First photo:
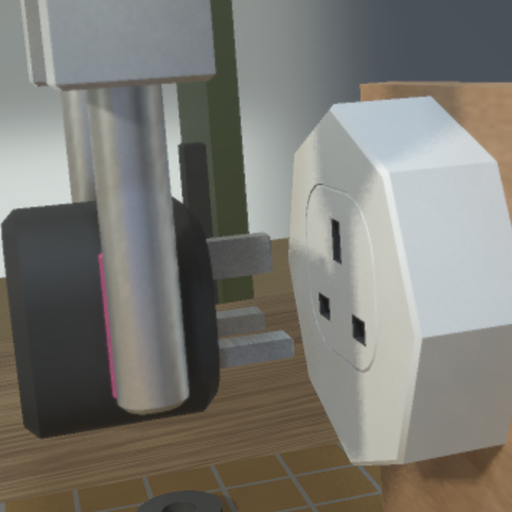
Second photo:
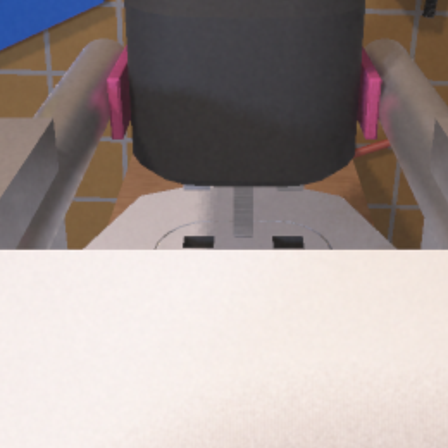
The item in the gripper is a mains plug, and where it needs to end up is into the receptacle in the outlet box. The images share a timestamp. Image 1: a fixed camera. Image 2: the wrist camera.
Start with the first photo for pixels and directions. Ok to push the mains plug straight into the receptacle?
Yes. It's lined up and straight, so push it straight in.
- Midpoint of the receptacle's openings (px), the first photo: [338, 275]
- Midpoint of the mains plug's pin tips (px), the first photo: [272, 286]
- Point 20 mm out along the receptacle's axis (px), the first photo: [248, 287]
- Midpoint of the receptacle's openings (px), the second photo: [243, 266]
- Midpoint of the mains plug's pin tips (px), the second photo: [243, 209]
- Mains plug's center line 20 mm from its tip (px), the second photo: [244, 128]
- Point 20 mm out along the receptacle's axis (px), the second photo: [243, 190]
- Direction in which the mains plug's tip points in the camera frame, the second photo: [-0.01, 0.94, 0.34]
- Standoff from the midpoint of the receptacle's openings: 14.9 mm
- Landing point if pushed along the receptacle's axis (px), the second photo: [243, 264]
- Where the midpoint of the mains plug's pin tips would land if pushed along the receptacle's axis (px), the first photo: [338, 277]
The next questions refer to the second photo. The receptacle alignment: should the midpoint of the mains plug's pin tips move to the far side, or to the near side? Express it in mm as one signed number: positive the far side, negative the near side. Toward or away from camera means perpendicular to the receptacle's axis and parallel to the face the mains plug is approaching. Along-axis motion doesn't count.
-0.5
